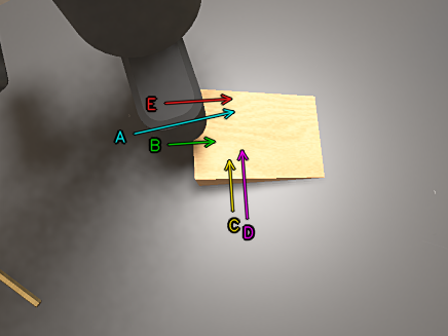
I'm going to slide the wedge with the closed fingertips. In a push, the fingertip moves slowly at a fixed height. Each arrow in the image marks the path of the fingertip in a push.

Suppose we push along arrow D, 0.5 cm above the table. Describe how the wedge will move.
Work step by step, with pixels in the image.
The push goes from (247, 218) to (242, 151).
In the image, it goes mostly up.
The center of mass is at (241, 138).
The push's line passes through the center of mass.
Pushing up, through the center of mass, slides it with almost no turn.
Answer: It slides along with almost no turn.
